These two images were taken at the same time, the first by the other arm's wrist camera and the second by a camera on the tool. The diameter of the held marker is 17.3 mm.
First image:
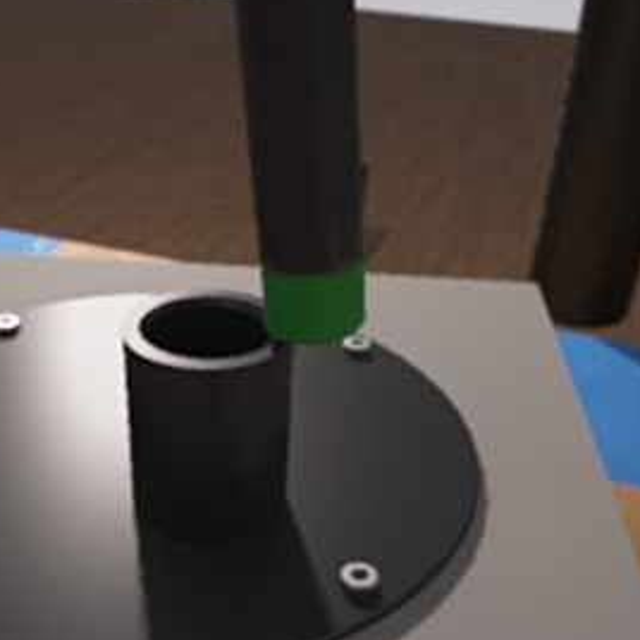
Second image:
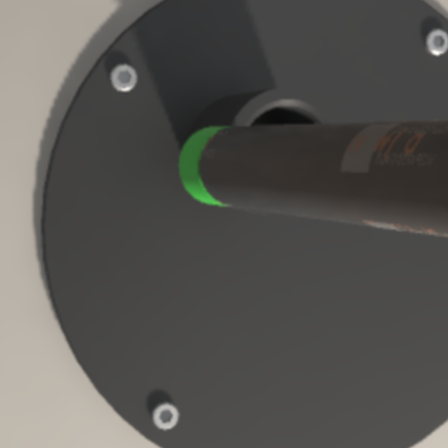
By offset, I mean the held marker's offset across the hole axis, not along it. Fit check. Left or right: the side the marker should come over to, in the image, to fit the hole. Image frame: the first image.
Left
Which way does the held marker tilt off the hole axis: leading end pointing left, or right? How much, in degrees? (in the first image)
right, 7°
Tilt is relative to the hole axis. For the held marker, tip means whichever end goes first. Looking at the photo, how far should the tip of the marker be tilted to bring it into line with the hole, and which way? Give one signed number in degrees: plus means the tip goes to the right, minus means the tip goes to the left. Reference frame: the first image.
-7°
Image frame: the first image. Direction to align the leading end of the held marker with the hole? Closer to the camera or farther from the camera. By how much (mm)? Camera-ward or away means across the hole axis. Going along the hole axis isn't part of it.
farther, 1 mm
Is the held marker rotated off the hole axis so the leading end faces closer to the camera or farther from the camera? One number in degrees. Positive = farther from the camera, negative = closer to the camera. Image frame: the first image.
-1
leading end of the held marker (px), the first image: (315, 325)
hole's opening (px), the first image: (208, 326)
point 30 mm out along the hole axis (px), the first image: (207, 150)
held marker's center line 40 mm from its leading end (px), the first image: (299, 79)
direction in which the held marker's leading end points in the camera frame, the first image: [0.09, 0.81, 0.58]
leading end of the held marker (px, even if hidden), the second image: (213, 165)
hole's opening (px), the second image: (288, 152)
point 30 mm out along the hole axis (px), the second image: (338, 153)
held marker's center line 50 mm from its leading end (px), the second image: (319, 171)
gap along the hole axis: 1 mm
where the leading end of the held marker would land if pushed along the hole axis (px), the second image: (211, 165)
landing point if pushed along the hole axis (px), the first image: (315, 331)
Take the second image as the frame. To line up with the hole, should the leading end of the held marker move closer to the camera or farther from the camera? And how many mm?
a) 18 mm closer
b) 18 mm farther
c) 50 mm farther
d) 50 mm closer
b
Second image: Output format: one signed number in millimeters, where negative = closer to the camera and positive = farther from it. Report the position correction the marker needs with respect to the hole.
18
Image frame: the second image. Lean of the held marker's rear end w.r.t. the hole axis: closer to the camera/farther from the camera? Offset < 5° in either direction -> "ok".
farther
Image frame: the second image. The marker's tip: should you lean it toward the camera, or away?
away
